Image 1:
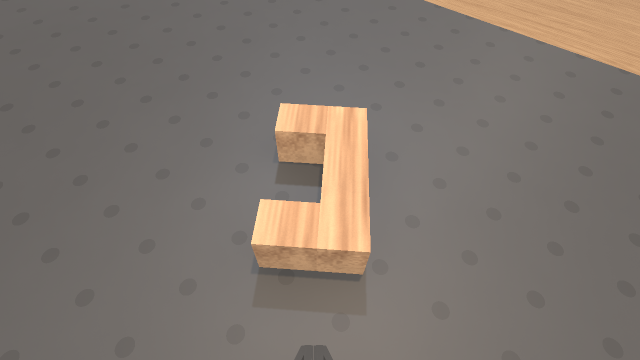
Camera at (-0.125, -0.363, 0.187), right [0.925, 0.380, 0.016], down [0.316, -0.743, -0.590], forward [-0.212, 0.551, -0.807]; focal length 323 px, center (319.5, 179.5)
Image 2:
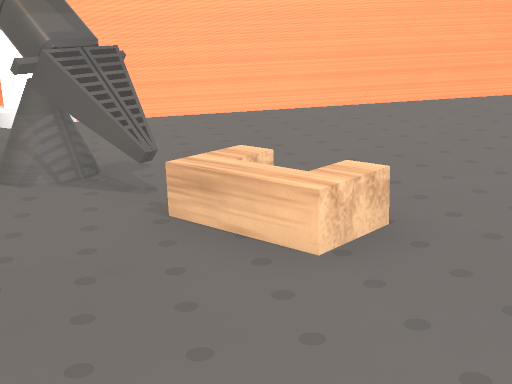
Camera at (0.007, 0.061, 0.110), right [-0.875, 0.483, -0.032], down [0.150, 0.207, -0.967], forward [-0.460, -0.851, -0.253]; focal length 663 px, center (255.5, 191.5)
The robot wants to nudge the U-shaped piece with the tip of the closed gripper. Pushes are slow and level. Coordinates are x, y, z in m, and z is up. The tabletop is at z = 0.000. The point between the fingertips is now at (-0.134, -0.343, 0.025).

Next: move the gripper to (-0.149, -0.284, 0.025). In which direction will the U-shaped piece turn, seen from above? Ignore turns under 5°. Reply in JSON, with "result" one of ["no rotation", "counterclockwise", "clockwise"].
{"result": "no rotation"}

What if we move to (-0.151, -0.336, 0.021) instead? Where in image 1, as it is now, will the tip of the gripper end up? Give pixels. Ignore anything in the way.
(285, 324)

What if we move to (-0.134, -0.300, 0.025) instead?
(346, 267)

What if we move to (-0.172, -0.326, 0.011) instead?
(259, 295)
